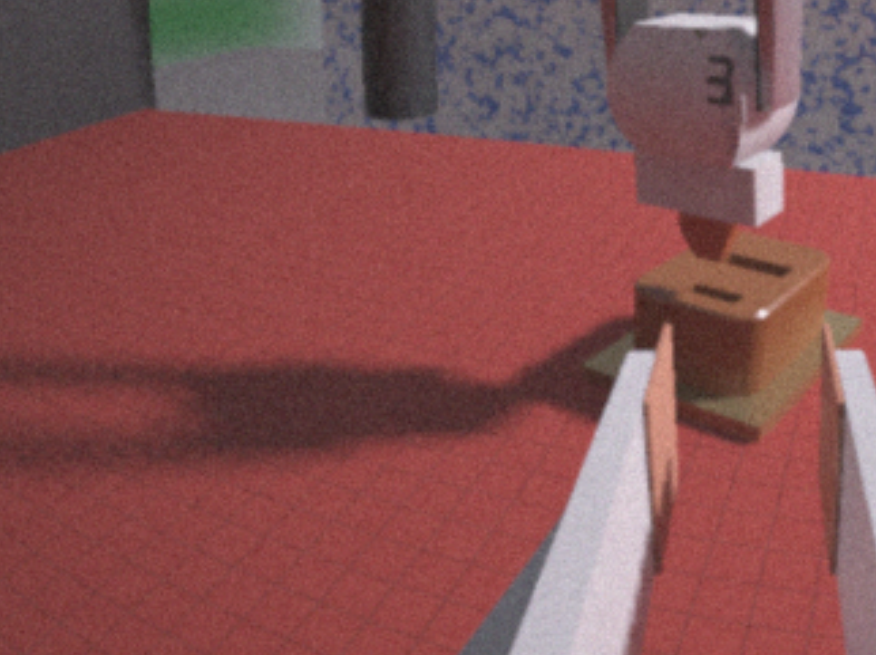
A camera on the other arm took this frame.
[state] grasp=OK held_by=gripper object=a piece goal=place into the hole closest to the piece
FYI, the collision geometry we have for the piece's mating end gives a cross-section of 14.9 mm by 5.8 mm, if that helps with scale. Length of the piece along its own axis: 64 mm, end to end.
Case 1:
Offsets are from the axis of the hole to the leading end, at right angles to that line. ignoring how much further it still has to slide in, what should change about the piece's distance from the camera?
make it closer
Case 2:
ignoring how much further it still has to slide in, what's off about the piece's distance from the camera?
it's too far
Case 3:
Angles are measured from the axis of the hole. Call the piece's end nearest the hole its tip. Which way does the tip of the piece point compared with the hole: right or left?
Right
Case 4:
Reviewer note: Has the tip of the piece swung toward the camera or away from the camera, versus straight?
The tip has swung 3° away from the camera.
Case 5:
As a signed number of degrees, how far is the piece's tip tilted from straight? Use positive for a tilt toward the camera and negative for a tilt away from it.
-3°
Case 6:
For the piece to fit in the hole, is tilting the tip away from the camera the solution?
No
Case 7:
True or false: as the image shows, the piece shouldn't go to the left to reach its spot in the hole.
True
